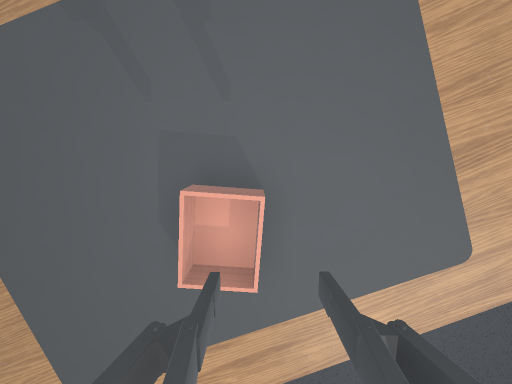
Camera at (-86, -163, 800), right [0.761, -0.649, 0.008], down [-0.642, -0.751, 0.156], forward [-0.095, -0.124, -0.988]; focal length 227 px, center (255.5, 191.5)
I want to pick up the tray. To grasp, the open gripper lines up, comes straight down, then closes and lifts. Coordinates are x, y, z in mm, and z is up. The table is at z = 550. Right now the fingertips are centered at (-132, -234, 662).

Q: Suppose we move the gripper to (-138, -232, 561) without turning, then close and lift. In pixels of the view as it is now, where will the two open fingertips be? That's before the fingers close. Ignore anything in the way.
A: (229, 235) and (288, 235)

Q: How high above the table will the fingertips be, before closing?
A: 11 mm

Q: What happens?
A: It's held firmly, and lifts cleanly.
